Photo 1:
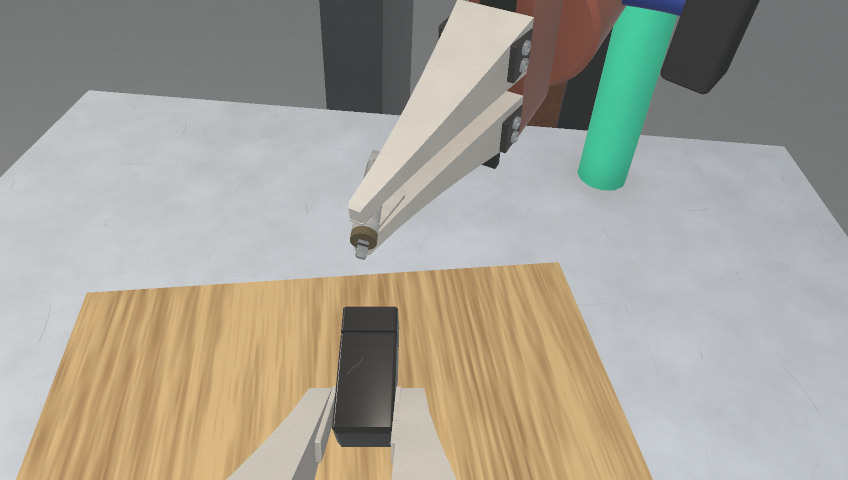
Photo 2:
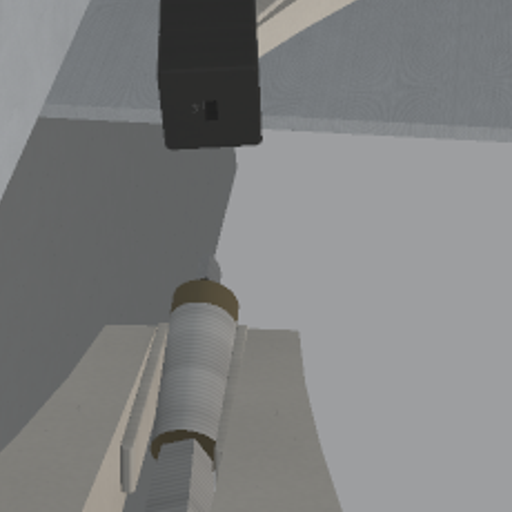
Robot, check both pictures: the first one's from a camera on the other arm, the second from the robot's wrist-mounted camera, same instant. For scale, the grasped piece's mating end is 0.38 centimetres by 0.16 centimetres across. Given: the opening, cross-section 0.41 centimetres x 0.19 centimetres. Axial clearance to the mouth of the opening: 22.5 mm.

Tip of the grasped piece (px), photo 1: (360, 258)
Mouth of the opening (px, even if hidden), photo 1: (372, 317)
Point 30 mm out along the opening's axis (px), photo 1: (376, 239)
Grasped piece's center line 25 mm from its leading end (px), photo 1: (369, 205)
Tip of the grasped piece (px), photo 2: (211, 259)
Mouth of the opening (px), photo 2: (211, 110)
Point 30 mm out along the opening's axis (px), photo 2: (212, 282)
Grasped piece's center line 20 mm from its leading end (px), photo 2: (195, 388)
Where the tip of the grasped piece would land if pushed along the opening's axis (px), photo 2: (210, 134)
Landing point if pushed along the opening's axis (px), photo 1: (356, 317)
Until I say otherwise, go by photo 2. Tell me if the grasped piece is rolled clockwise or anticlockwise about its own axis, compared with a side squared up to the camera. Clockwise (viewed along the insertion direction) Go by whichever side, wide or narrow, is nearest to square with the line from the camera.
Anticlockwise
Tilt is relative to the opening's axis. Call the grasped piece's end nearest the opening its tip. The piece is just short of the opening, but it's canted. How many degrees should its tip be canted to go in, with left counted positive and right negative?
+6°
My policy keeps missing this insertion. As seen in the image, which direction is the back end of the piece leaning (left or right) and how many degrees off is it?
Left, 6 degrees
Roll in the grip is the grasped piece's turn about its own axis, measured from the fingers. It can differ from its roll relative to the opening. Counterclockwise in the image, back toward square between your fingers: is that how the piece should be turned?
No
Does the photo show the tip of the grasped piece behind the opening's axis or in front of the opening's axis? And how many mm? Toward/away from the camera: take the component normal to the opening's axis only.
Behind, 5 mm
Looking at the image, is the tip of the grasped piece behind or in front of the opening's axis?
Behind
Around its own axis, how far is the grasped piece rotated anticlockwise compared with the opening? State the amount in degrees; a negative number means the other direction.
22
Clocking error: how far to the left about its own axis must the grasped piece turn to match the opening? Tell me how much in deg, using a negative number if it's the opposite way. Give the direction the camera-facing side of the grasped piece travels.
-22
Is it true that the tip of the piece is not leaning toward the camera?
Yes
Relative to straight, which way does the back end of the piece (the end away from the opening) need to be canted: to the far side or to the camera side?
Far side
